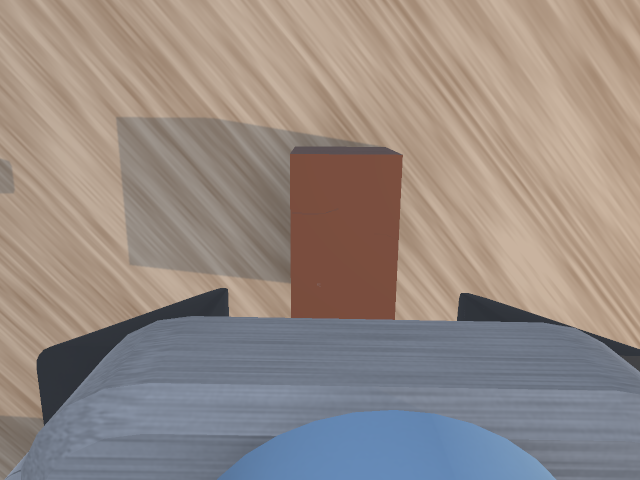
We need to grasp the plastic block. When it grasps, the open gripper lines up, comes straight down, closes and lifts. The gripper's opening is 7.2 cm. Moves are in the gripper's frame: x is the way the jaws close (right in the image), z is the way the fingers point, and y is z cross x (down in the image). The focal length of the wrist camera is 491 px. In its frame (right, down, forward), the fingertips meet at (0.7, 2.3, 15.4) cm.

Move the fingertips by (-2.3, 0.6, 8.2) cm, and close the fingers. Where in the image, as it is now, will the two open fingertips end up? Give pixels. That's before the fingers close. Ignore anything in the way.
(209, 255) and (360, 258)

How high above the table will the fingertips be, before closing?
3.3 cm

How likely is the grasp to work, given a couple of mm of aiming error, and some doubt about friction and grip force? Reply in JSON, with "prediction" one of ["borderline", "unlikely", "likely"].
{"prediction": "unlikely"}

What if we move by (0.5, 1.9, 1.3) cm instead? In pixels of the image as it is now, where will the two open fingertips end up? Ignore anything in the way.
(249, 348) and (455, 351)

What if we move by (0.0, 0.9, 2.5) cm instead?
(241, 307) and (436, 311)

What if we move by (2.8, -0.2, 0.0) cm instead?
(317, 306) and (545, 310)

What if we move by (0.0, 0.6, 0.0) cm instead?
(229, 329) and (455, 333)
